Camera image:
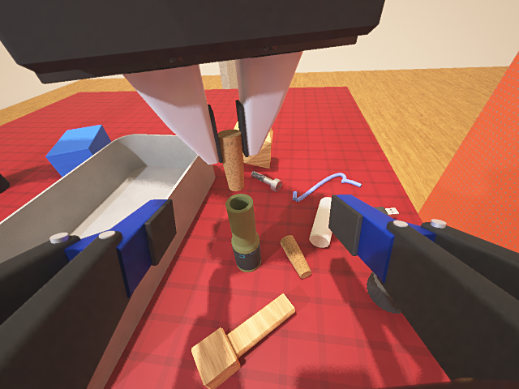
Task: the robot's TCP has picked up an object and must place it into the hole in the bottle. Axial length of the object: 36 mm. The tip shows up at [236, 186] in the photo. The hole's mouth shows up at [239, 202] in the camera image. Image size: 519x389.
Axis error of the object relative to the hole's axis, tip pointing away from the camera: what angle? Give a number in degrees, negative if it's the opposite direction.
-6
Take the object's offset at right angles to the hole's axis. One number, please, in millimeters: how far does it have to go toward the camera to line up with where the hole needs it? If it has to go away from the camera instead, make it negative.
+5.2 mm
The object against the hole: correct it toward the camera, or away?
toward the camera
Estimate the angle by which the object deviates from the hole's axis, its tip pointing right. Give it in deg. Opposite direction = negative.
-1
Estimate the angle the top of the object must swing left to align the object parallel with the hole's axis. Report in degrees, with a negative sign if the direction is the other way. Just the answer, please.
1
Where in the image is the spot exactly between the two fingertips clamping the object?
[232, 155]
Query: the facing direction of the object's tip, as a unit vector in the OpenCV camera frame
[0.06, 0.81, 0.58]
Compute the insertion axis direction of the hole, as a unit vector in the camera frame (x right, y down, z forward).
[0.06, 0.75, 0.66]
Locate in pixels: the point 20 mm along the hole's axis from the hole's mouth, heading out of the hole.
[235, 179]
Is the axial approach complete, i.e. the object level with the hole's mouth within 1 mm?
no
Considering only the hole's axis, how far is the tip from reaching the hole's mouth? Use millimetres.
10.0 mm
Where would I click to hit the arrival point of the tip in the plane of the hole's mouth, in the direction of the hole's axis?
[238, 197]
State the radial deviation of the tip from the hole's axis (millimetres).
5.2
